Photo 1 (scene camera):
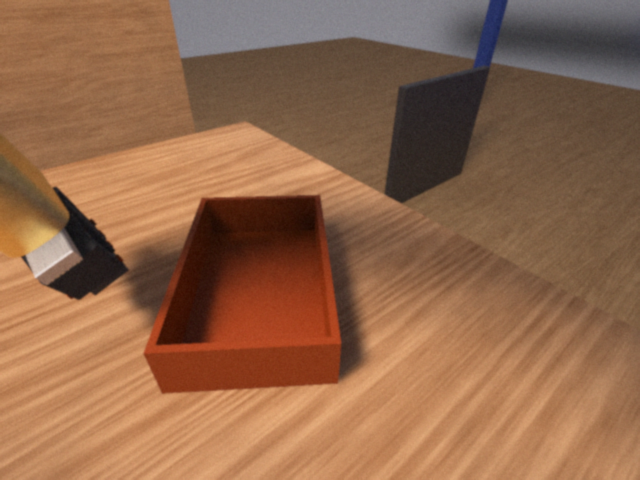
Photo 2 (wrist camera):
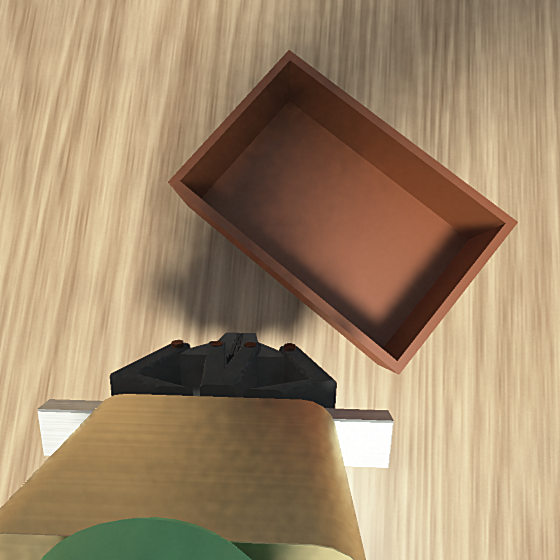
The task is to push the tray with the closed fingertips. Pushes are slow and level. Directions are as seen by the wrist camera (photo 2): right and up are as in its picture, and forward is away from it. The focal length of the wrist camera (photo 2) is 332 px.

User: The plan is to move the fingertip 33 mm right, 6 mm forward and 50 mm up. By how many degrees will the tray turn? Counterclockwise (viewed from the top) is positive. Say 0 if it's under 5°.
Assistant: 0
